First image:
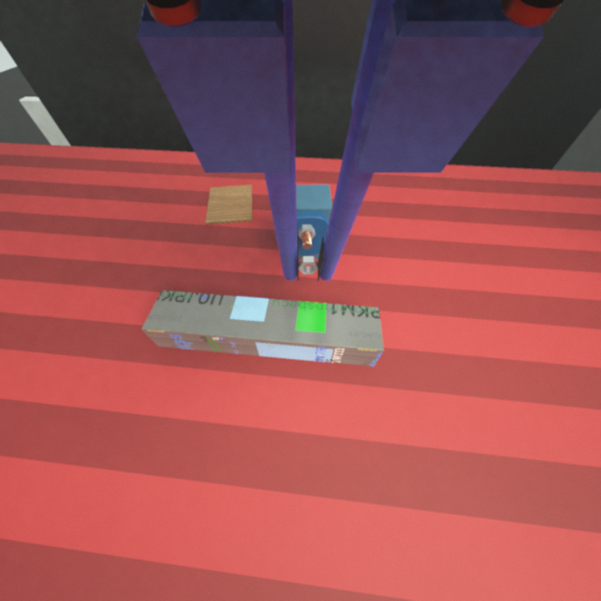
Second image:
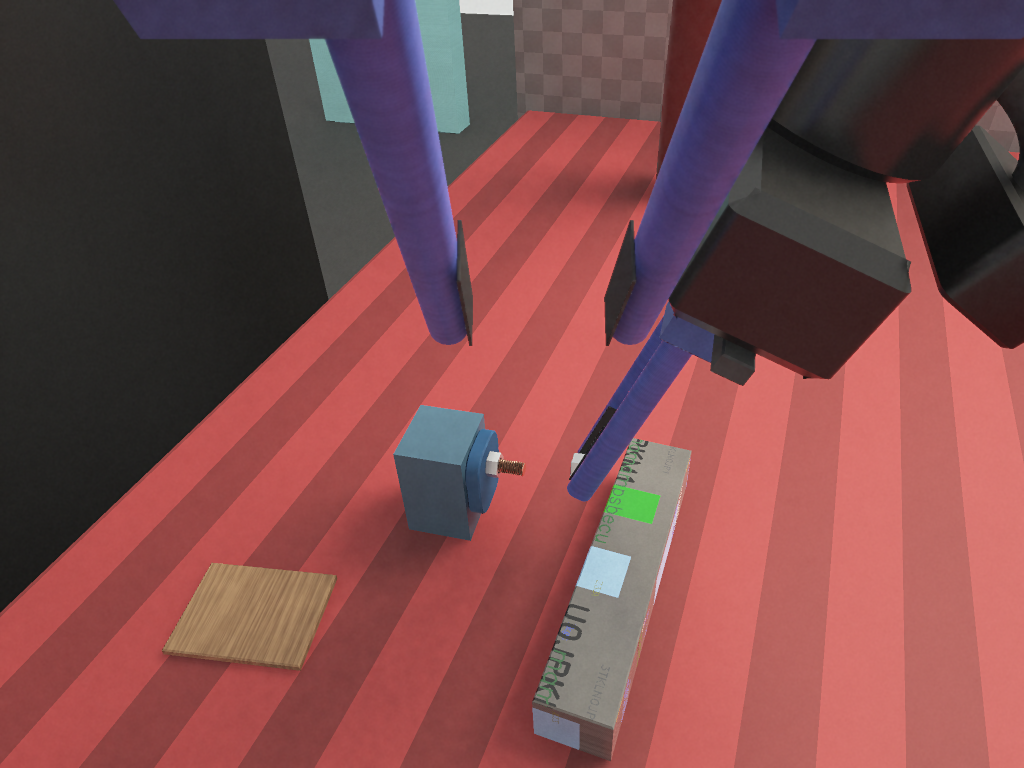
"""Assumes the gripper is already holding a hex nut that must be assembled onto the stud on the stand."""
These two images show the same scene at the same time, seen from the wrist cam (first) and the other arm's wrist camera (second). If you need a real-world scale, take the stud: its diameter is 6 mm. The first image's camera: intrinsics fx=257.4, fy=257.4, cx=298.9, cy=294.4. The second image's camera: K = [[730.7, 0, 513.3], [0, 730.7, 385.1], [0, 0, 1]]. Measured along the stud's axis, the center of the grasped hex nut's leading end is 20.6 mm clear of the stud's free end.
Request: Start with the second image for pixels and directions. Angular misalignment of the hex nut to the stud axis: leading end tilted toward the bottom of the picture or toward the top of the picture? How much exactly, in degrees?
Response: Down, 1°
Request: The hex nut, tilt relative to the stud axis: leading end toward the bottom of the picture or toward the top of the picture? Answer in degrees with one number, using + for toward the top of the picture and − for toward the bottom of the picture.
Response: -1
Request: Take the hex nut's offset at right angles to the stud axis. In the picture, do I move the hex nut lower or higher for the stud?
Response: Move it lower in the picture.
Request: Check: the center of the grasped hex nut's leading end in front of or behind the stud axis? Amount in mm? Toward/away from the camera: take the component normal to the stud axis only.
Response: In front, 5.0 mm
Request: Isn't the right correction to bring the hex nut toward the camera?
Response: No
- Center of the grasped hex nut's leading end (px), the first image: (308, 262)
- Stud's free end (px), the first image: (307, 246)
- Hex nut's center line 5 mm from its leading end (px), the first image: (308, 268)
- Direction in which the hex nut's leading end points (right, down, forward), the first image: [0.00, -0.78, 0.63]
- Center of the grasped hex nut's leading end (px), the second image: (572, 465)
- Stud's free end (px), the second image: (524, 469)
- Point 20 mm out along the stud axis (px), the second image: (571, 477)
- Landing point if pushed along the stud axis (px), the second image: (523, 458)
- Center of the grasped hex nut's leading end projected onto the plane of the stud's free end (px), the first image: (307, 237)
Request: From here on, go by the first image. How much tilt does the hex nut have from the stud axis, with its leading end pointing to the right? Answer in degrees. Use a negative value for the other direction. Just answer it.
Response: 0
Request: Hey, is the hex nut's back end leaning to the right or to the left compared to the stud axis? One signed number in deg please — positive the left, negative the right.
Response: 0
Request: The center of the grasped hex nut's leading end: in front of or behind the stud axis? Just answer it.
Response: In front
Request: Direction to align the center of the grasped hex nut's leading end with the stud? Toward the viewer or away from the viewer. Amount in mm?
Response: Away, 6.8 mm
